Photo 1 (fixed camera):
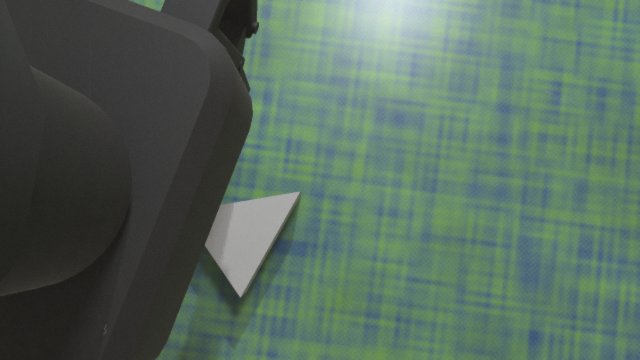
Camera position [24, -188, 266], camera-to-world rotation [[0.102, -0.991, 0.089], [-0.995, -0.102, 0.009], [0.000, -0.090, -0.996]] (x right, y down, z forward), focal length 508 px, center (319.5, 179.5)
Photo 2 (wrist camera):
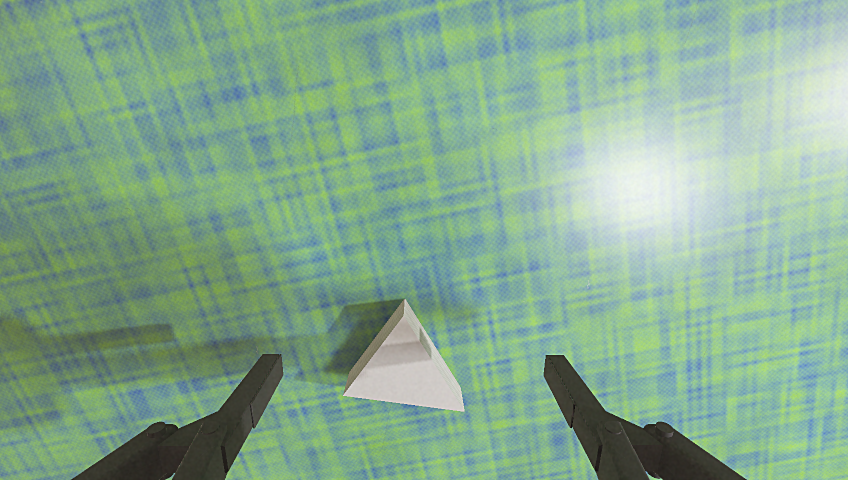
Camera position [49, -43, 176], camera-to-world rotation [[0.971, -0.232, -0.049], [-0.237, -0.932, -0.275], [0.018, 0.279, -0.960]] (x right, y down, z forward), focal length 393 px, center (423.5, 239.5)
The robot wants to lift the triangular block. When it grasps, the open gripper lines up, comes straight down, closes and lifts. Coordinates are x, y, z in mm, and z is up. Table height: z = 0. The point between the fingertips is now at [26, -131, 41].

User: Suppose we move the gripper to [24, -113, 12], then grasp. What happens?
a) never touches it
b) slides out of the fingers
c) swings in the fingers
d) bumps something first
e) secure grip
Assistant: a

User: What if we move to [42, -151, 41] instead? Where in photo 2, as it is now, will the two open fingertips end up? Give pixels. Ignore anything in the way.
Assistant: [336, 397] and [589, 397]

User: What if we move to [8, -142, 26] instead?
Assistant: [262, 375] and [497, 375]

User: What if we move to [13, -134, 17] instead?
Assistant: [272, 345] and [499, 346]

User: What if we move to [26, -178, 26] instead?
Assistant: [327, 432] and [549, 432]

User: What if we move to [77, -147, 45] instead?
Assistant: [417, 377] and [680, 377]
